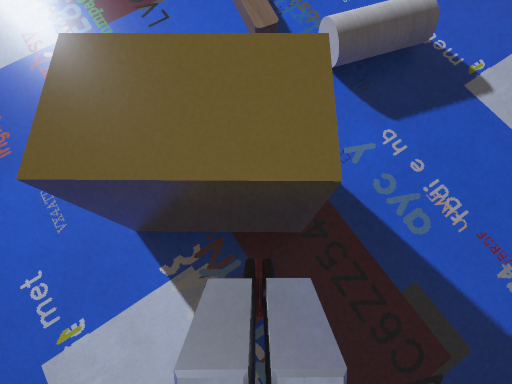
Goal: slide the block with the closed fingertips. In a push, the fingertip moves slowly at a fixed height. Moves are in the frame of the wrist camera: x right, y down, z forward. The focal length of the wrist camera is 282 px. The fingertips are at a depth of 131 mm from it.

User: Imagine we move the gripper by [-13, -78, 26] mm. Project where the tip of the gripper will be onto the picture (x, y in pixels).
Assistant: [234, 120]

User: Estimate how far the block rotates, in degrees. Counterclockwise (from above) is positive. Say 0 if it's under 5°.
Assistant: 39

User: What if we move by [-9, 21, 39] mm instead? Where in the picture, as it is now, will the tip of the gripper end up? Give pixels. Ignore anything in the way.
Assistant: [243, 292]

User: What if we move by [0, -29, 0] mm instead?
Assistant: [259, 213]
